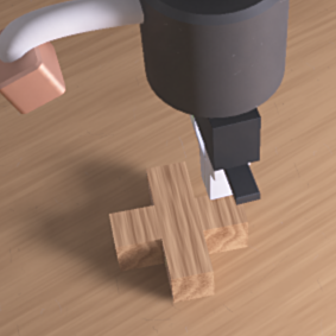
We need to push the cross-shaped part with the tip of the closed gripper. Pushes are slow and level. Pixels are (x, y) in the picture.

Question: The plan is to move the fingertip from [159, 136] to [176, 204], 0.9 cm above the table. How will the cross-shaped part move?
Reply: It slides along with almost no turn.
